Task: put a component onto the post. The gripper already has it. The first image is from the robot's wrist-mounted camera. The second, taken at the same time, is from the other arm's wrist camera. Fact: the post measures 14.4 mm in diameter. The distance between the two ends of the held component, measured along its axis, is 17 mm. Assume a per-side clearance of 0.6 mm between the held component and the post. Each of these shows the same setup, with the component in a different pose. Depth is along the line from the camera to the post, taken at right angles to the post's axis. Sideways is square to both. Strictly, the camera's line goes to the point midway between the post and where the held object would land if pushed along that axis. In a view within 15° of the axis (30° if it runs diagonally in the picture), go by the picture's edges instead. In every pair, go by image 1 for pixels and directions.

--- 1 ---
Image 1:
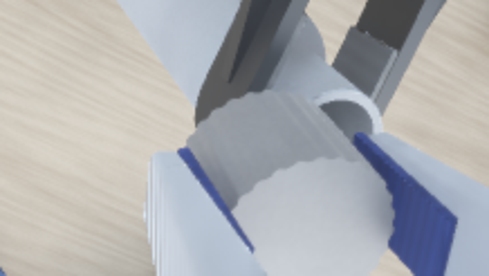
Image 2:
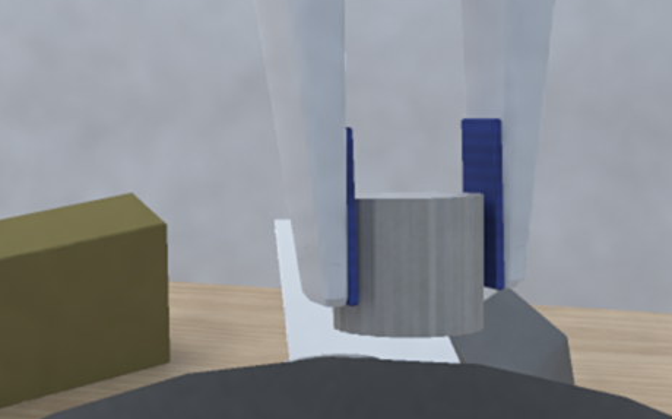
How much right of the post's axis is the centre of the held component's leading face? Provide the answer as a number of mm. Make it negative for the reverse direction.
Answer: -8

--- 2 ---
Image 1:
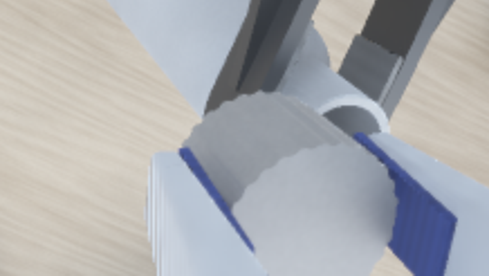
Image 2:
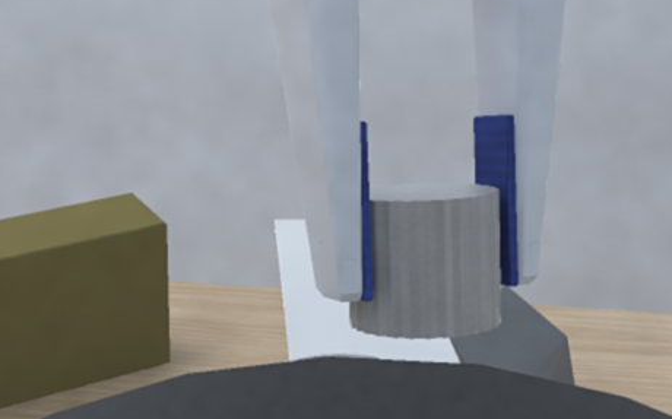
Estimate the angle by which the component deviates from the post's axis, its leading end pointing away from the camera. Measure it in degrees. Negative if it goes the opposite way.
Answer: 1
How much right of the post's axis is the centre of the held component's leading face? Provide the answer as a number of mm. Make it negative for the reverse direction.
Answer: -9

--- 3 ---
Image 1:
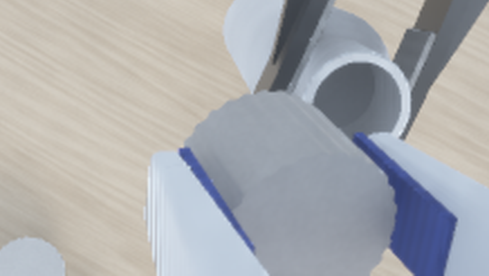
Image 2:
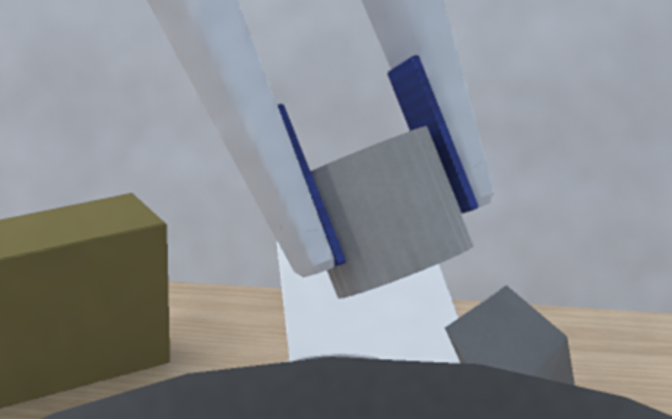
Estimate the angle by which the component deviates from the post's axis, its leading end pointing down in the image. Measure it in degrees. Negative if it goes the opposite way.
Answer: -13
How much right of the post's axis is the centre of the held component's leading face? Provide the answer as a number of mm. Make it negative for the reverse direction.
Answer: -14

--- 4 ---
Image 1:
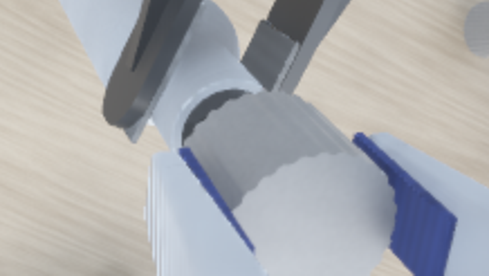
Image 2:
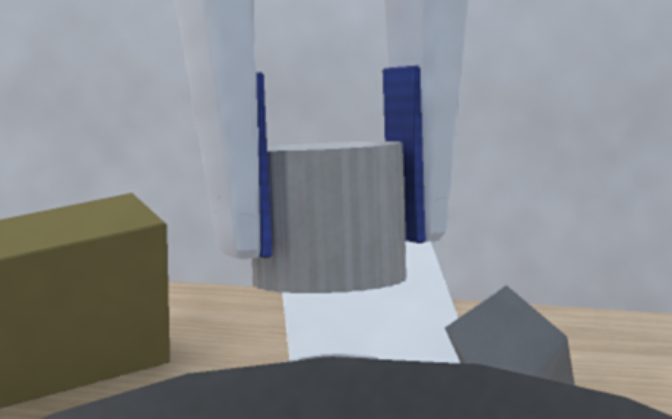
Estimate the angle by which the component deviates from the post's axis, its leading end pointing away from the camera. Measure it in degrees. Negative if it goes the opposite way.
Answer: 0
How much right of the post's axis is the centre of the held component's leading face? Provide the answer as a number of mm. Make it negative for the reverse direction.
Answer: 0

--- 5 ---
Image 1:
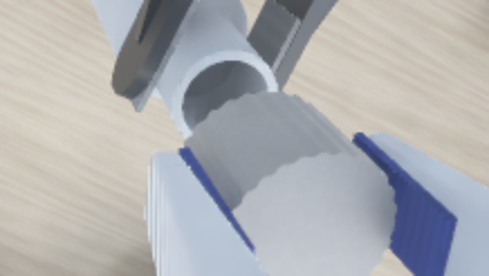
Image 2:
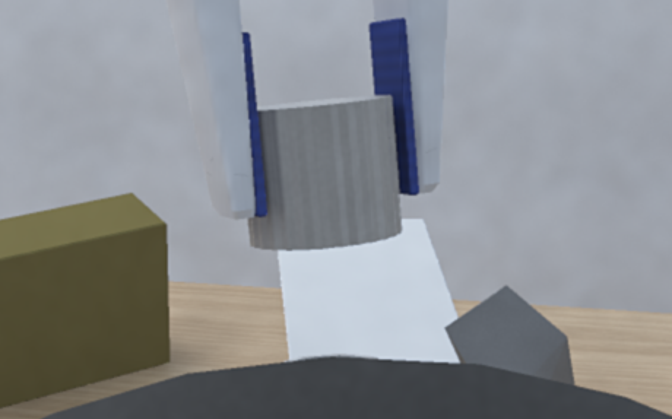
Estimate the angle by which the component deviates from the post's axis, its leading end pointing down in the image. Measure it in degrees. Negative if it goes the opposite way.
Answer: 0
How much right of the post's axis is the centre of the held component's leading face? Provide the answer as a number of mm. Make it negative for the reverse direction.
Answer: -1
